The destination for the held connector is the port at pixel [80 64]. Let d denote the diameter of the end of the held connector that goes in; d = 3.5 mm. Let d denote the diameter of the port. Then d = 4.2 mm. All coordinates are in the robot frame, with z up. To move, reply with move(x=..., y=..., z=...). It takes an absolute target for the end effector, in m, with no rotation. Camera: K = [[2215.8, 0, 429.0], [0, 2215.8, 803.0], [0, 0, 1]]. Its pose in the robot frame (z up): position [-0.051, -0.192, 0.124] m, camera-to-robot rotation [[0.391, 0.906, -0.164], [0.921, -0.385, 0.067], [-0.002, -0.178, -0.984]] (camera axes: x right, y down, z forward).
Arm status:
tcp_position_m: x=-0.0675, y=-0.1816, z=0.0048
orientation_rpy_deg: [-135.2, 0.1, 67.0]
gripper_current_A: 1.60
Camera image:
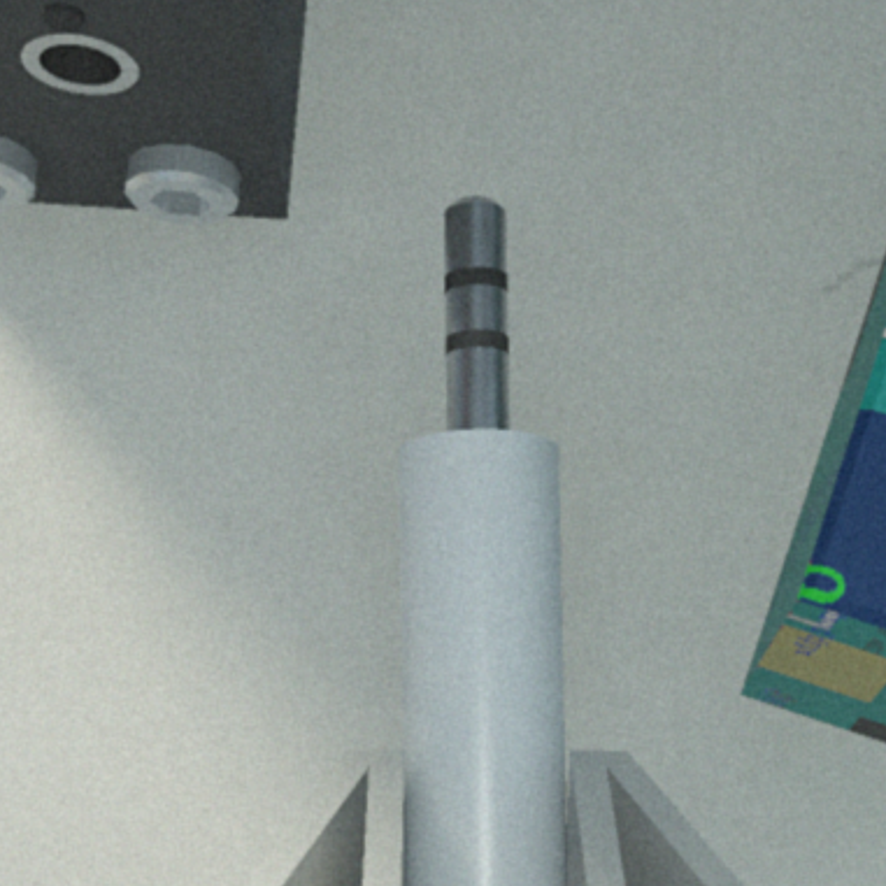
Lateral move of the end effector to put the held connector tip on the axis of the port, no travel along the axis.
move(x=-0.0769, y=-0.1999, z=0.0150)
